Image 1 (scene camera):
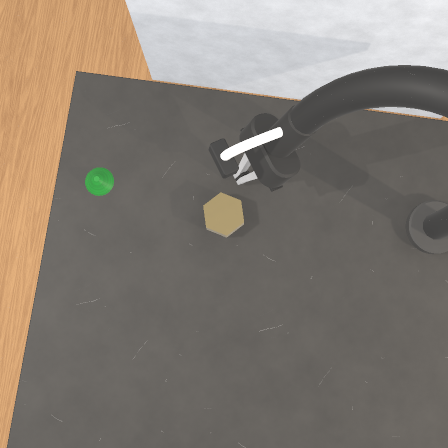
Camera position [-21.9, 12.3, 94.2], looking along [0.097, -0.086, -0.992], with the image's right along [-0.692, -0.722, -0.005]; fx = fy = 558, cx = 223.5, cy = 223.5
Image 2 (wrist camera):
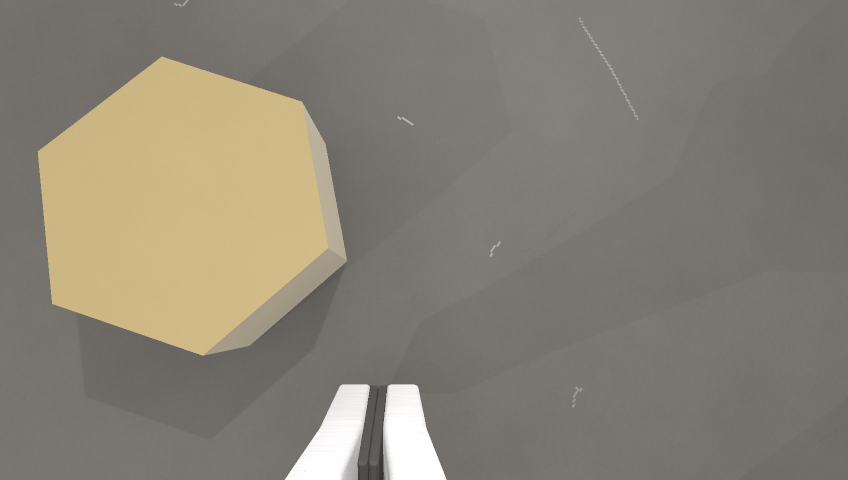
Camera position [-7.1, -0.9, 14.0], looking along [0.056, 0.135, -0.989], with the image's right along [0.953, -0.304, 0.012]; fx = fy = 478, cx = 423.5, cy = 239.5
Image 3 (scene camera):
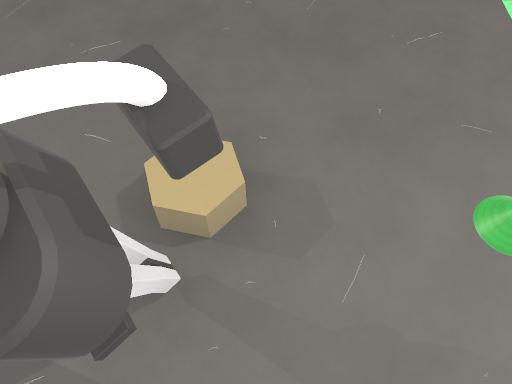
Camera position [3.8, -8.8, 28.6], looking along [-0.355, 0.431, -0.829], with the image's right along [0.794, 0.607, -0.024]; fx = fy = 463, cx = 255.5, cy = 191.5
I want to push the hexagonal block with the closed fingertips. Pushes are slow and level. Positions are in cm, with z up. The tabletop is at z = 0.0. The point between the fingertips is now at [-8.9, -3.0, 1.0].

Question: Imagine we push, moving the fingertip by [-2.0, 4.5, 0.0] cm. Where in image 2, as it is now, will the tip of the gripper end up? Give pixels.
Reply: [260, 266]

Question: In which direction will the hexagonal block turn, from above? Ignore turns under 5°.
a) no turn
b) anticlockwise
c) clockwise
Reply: a

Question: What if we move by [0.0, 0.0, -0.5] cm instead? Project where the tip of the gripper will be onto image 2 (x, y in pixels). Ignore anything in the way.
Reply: [380, 404]

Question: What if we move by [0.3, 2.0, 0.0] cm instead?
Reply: [370, 331]

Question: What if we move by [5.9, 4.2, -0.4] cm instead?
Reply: [533, 196]
